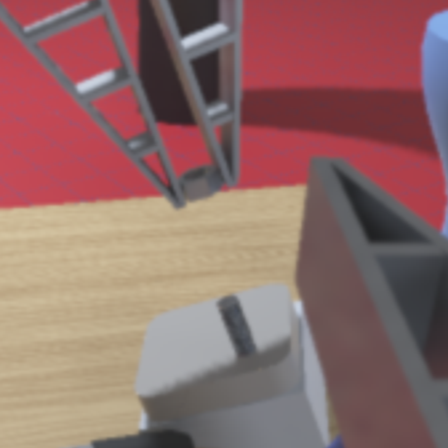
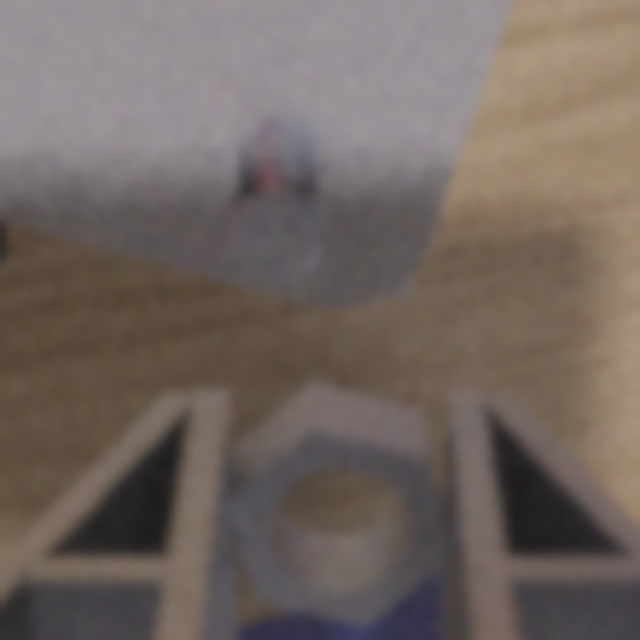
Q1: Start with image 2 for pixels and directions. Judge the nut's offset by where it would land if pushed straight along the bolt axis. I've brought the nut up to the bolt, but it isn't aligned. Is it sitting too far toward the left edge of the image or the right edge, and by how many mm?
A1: The right edge, 5.4 mm
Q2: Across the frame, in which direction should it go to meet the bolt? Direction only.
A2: left
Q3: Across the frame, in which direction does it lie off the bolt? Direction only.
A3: right
